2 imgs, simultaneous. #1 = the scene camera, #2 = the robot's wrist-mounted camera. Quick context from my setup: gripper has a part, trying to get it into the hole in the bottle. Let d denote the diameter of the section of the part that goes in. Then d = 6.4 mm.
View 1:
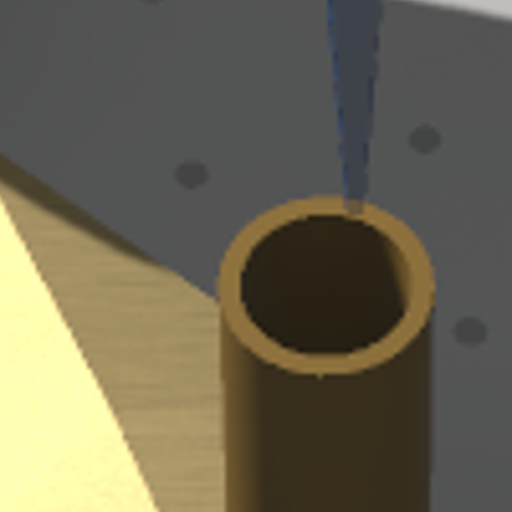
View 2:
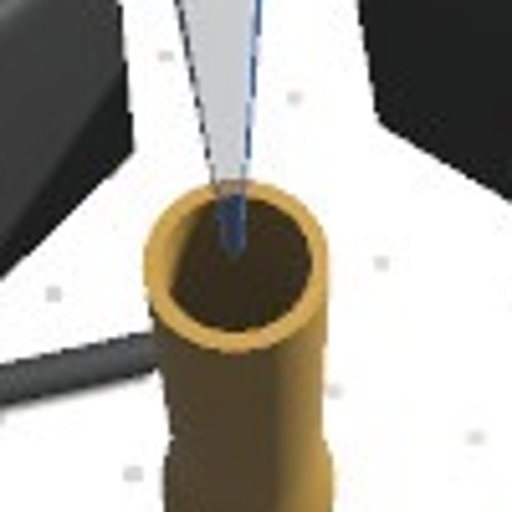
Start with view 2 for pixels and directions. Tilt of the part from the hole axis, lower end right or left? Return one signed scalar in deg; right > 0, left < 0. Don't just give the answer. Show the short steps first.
Lower end at (233, 252)
30 mm back along its center line: (223, 83)
If it were straight, that would be at (223, 83)
The difference has a component of 0.0 px right
At about 14.53 px/mm, that's 0.0 / 14.53 = 0.0 mm
Its rear end leans asin(0.0 / 30) = 0° that way
=> 0
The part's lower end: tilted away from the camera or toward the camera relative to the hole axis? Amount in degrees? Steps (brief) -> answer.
Lower end at (233, 252)
30 mm back along its center line: (223, 83)
If it were straight, that would be at (223, 83)
The difference has a component of 0.0 px away from the camera
At about 12.72 px/mm, that's 0.0 / 12.72 = 0.0 mm
Its rear end leans asin(0.0 / 30) = 0° that way
=> 0 deg
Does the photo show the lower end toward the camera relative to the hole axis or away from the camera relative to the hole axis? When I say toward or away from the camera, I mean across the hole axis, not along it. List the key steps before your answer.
View 2: lower end at (233, 252), hole at (236, 263)
View 1: lower end at (354, 207), hole at (326, 285)
Let g be the gap along the axis, d the offset away from view 2's camera, and s the offset to the right in view 2
s ≈ -0.2 mm
In view 2 it looks 0.9 mm out along the axis: 0.39 g + 0.92 d = 0.9
In view 1 it looks 5.8 mm out along the axis: 0.57 g - 0.46 d + 0.68 s = 5.8
Solving: g = 8.3 mm, d = -2.6 mm
=> toward
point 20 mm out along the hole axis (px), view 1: (324, 130)
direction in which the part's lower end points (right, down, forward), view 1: [-0.01, 0.57, 0.82]
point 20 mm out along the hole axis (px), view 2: (230, 164)
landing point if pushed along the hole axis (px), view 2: (235, 290)
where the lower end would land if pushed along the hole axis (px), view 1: (355, 270)
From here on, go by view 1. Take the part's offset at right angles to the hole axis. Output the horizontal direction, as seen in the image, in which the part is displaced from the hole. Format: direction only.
right
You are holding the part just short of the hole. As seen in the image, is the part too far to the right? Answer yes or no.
Yes
